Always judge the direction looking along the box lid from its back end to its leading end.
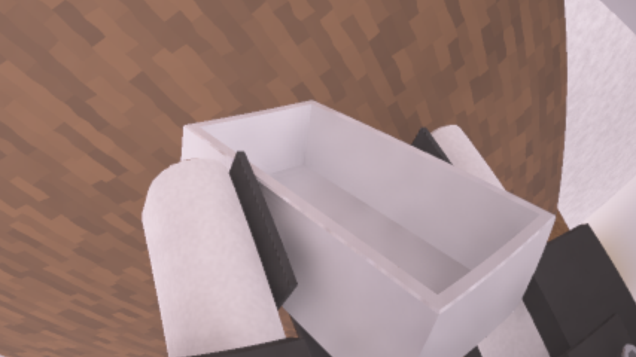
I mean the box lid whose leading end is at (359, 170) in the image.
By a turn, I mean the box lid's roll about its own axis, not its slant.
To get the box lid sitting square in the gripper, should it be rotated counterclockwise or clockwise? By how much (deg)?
counterclockwise, 11°

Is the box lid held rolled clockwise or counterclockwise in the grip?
clockwise
